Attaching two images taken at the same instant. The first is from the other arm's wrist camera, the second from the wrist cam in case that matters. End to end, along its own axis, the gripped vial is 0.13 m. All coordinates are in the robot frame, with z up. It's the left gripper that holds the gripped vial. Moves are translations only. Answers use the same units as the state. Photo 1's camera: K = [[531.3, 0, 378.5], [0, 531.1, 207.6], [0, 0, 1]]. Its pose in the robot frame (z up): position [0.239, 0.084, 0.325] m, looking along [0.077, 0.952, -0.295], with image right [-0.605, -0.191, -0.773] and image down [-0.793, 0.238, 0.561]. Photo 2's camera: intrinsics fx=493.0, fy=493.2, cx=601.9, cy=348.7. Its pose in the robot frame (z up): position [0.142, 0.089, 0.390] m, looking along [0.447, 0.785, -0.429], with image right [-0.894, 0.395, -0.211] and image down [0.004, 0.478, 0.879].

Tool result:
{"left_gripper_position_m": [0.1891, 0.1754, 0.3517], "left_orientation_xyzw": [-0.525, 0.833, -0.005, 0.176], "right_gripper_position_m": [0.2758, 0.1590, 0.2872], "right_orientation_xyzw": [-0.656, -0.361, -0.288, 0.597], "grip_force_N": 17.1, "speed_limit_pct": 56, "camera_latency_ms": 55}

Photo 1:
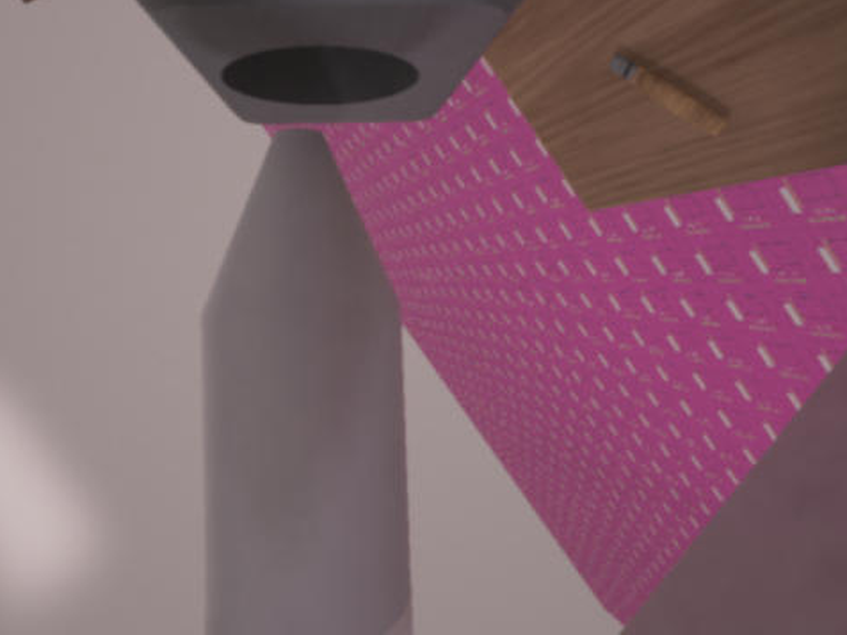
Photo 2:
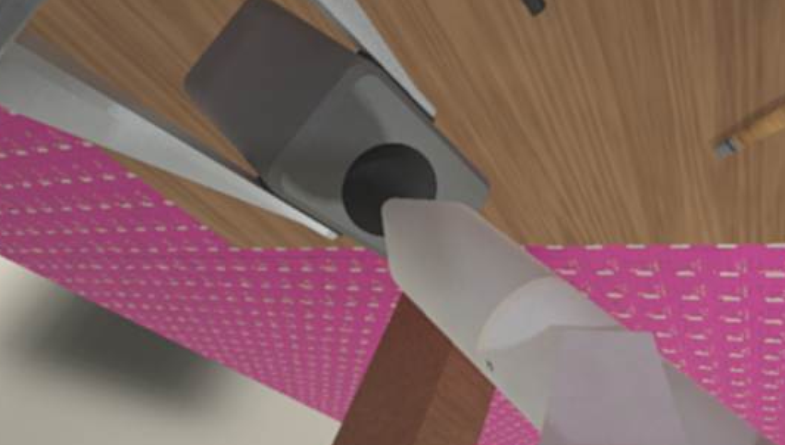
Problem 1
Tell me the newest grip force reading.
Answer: 17.1 N
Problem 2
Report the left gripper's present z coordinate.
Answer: 0.3517
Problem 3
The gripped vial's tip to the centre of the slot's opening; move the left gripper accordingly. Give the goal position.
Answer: [0.1941, 0.1755, 0.3437]
